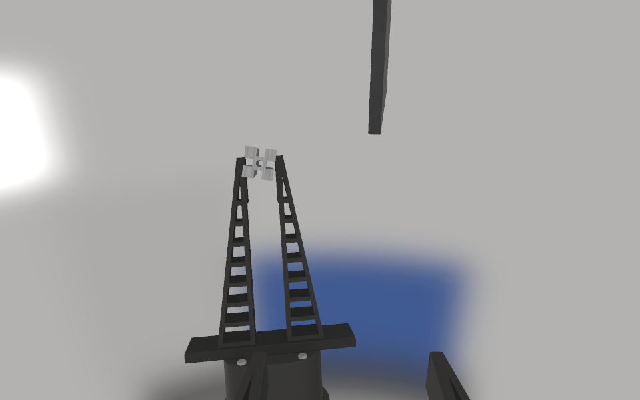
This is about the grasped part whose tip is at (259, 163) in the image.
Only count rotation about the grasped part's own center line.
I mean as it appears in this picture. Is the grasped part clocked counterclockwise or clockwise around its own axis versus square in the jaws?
clockwise
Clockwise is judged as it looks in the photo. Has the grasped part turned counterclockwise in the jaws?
no
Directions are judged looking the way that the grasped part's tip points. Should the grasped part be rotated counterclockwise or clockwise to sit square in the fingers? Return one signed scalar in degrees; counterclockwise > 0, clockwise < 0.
-11
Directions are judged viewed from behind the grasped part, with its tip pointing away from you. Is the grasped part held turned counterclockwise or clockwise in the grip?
counterclockwise
